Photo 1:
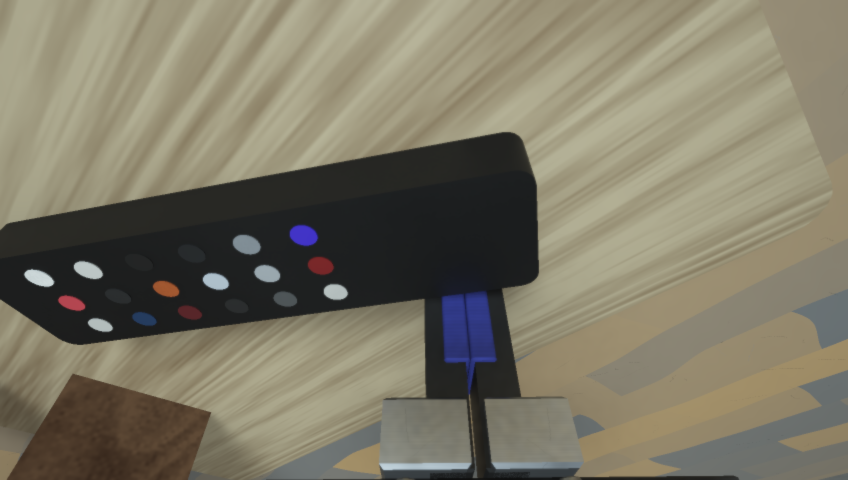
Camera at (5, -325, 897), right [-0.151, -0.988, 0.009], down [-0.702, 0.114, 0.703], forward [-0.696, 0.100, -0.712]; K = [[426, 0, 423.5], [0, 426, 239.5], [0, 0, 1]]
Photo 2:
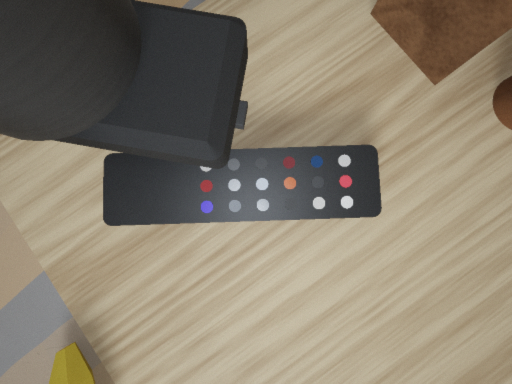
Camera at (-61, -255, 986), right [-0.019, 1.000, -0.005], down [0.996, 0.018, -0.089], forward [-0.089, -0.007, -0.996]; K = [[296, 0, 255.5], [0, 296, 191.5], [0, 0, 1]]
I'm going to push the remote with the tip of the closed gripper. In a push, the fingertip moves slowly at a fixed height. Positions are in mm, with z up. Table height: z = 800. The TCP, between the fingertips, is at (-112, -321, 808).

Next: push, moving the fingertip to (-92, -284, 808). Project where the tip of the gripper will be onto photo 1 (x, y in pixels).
(336, 272)

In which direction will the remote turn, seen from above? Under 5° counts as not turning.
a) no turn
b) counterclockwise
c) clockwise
b
